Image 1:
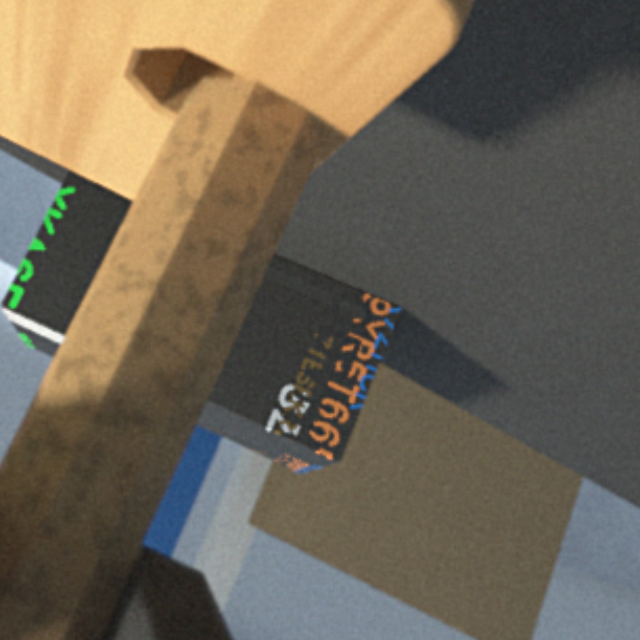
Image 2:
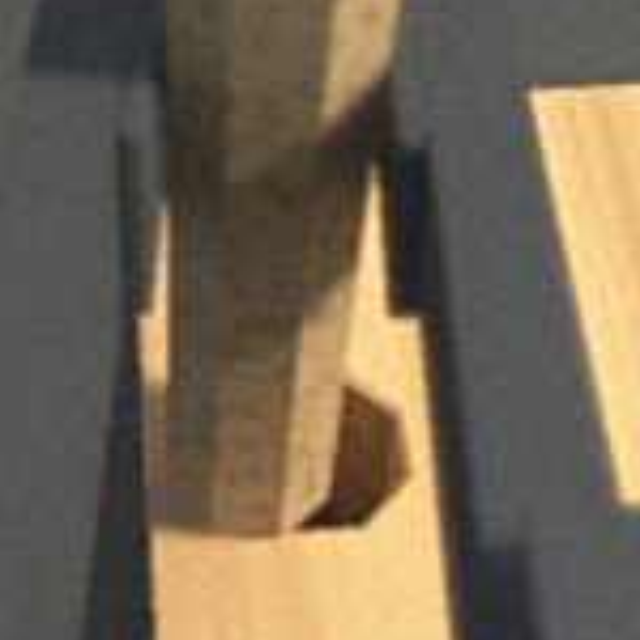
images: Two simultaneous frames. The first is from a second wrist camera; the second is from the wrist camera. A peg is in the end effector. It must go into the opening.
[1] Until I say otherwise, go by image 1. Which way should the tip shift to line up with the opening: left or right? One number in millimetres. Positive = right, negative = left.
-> -6.7
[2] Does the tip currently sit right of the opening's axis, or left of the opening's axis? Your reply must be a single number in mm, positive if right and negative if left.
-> 6.7
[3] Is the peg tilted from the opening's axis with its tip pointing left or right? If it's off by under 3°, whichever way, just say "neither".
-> neither
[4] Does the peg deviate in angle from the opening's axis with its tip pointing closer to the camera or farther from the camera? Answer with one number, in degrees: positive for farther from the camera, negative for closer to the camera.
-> 1
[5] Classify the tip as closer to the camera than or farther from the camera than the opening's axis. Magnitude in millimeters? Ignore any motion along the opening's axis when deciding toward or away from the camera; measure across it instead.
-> Closer, 0.8 mm
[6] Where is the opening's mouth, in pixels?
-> (196, 96)
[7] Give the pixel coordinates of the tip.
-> (253, 121)
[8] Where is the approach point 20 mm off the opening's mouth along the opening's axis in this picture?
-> (118, 256)
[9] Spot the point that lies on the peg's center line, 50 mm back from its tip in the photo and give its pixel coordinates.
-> (39, 564)
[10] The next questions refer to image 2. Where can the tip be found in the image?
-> (247, 464)
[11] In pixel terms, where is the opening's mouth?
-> (318, 448)
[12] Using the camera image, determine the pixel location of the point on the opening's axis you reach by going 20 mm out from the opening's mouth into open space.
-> (328, 328)
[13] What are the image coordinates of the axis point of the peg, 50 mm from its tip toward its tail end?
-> (271, 123)
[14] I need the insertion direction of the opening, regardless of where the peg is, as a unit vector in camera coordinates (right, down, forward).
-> [-0.01, 0.71, 0.70]
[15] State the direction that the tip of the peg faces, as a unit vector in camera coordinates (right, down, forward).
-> [-0.03, 0.70, 0.72]
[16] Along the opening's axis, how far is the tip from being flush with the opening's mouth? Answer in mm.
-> 0.4 mm
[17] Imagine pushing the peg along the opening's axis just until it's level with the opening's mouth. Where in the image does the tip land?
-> (247, 466)
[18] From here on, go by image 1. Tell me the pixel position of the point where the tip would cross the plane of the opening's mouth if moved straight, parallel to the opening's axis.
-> (254, 118)
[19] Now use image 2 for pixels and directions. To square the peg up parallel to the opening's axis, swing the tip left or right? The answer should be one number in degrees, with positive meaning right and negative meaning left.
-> 1
